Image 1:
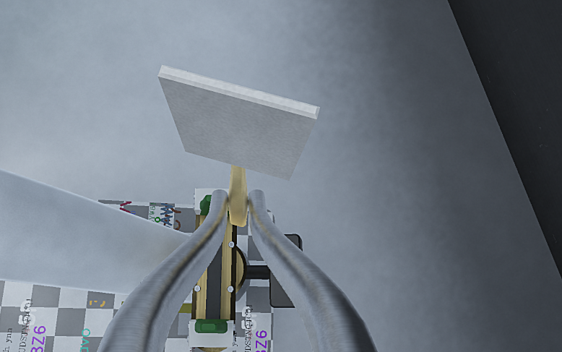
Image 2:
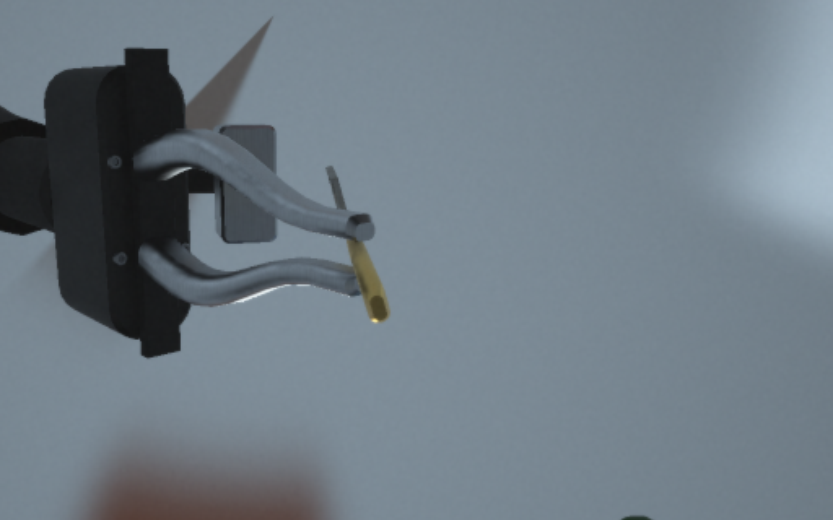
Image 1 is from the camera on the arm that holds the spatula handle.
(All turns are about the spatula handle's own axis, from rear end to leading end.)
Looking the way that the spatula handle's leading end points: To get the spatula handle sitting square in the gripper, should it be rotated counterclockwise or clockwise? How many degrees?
16° counterclockwise
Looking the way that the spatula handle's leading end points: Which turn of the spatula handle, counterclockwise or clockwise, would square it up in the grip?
Counterclockwise
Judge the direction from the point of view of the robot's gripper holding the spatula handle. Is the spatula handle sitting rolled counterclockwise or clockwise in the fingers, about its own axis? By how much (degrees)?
16° clockwise
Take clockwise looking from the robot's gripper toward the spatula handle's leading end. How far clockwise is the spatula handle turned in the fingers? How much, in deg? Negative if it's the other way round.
16
